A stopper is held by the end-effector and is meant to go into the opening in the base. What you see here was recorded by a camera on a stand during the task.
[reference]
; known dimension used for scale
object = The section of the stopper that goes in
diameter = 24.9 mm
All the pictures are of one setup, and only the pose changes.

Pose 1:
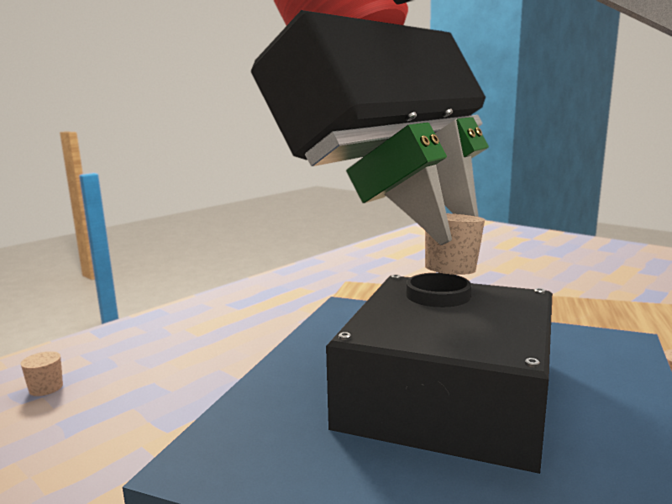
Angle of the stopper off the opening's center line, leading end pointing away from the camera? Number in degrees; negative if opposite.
-5

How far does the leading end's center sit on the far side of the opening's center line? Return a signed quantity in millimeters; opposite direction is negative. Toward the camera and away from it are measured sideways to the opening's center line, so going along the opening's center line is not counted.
9.5

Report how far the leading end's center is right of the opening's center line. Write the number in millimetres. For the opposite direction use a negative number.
4.9

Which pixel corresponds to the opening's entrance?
(438,282)

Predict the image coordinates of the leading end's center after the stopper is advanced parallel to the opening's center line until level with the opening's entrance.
(449,275)

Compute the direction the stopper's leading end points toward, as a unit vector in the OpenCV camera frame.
[-0.05, 0.98, 0.20]

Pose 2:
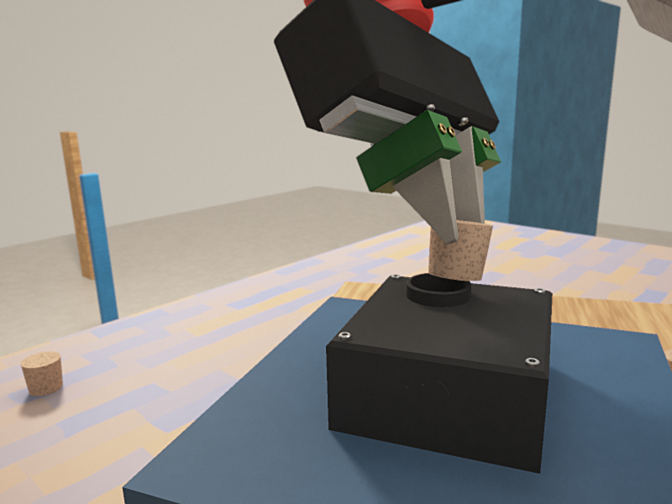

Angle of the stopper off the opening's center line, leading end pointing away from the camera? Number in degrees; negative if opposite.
-10

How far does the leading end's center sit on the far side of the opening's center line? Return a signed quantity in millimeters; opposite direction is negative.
-2.8

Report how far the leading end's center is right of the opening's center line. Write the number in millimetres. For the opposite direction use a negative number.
6.9

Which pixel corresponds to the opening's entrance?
(438,282)

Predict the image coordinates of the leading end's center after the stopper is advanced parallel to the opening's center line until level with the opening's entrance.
(454,285)

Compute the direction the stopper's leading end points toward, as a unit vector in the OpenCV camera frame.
[-0.10, 0.99, 0.12]

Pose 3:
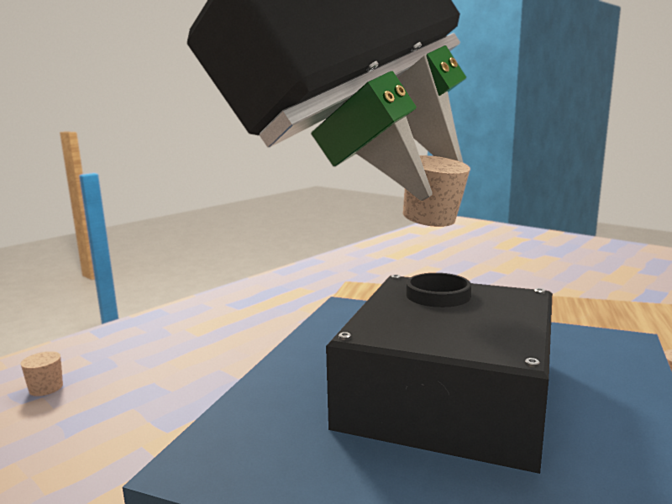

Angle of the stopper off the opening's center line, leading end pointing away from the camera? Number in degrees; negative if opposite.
7

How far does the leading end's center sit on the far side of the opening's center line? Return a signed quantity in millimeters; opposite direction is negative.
2.3

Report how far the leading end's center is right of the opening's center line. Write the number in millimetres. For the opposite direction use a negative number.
-5.0

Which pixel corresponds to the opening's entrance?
(438,282)

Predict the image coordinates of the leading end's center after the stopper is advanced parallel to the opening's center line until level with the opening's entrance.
(427,280)

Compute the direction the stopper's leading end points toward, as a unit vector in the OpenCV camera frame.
[-0.10, 0.91, 0.41]

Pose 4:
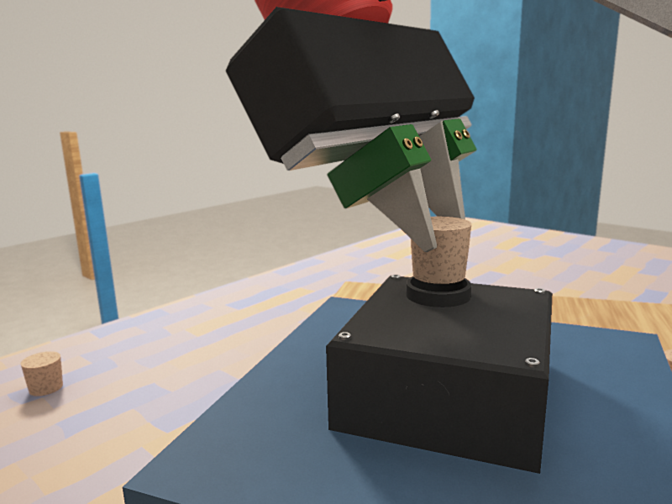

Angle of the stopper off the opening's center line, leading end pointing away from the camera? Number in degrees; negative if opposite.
0

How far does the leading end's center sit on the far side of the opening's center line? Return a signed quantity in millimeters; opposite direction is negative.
0.0

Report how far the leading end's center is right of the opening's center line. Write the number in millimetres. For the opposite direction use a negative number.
0.0

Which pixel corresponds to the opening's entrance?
(438,282)

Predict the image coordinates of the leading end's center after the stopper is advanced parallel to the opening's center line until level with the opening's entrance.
(438,282)

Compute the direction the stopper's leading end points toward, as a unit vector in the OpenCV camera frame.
[0.02, 0.96, 0.28]
